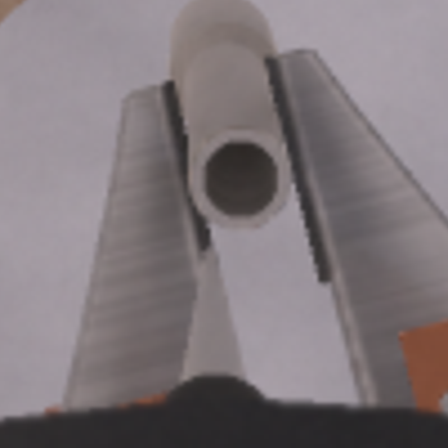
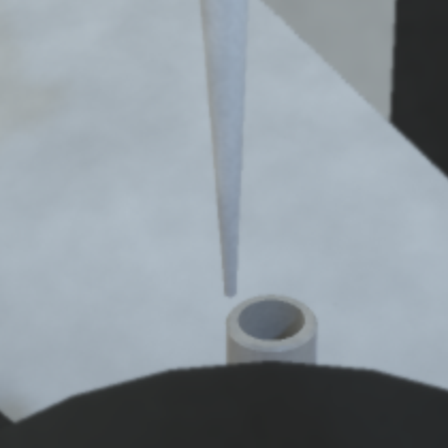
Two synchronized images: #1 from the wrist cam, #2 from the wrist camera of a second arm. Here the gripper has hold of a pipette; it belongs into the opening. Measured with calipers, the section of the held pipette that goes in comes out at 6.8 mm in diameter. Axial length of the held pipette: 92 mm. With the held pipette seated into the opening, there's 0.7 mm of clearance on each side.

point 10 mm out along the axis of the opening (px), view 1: (244,204)
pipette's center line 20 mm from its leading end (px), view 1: (212,318)
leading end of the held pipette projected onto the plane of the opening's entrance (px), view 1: (209,236)
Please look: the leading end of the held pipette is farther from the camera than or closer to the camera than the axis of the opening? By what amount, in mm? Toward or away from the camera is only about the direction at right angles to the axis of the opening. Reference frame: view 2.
4.9 mm closer
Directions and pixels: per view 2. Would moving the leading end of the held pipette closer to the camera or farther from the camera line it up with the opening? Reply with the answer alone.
farther
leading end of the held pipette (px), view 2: (230,293)
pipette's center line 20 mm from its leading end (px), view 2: (227,128)
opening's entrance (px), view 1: (240,179)
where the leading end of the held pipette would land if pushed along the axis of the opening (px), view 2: (230,345)
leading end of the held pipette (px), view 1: (210,254)
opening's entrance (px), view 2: (271,319)
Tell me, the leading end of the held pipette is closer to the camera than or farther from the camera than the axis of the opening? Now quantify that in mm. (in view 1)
5.6 mm farther
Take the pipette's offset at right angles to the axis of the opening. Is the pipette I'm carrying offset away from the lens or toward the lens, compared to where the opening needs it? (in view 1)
It's offset away from the lens.
